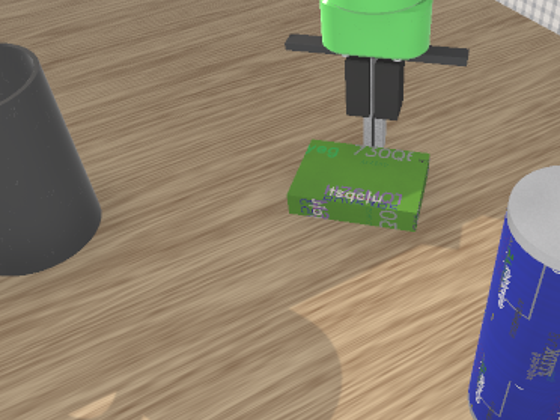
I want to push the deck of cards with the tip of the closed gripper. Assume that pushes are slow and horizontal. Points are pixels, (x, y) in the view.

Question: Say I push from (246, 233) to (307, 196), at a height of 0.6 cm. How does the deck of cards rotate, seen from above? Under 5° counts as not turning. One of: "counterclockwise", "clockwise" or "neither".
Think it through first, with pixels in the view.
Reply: In the view, it goes mostly right.
The center of mass is at (360, 183).
The push's line passes above the center of mass.
Pushing right, above the center of mass, turns it clockwise.
Answer: clockwise
